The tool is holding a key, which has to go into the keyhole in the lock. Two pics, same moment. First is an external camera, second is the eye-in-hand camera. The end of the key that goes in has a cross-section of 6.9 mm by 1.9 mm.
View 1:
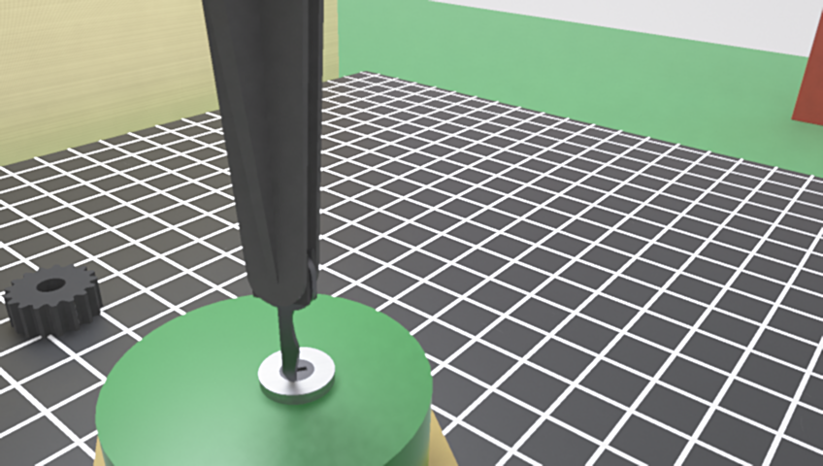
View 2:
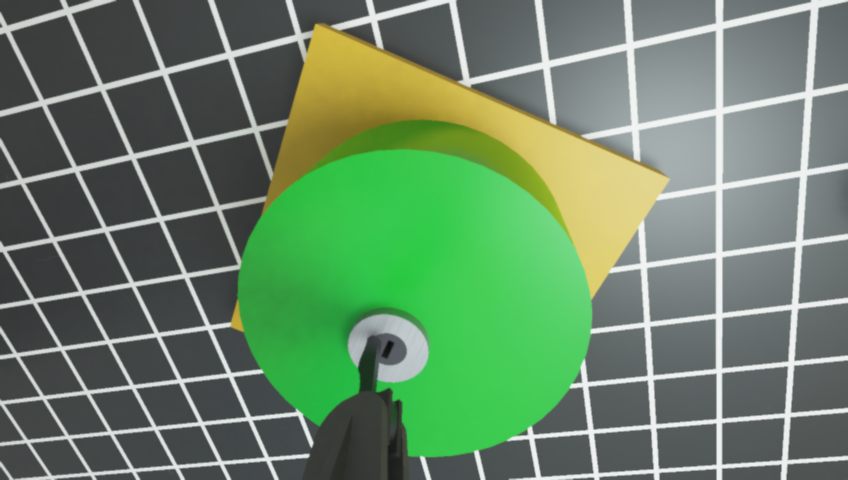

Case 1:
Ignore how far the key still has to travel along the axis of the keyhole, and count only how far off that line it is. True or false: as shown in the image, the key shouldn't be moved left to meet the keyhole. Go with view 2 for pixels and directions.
True
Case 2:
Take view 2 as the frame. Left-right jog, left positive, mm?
-6.2 mm
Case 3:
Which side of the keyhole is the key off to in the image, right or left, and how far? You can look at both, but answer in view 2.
Left, 6.2 mm
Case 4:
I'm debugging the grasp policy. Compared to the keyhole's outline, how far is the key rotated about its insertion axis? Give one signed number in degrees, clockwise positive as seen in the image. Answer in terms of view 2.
36°
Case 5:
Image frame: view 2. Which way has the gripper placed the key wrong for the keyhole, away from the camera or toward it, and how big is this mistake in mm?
Toward the camera, 2.9 mm.
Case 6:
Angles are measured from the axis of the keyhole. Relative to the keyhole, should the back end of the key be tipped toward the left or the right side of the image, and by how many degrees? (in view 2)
Toward the left side, 7 degrees
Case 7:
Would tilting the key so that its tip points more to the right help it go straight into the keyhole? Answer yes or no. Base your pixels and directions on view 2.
yes
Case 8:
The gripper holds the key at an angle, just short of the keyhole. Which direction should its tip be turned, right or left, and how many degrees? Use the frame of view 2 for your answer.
Right, 7 degrees
